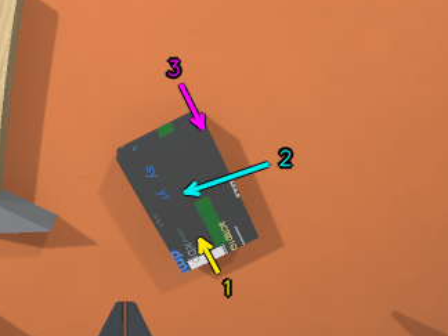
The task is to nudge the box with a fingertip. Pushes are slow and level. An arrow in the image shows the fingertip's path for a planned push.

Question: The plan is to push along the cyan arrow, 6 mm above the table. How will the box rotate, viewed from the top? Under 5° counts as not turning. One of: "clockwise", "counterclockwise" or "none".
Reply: none
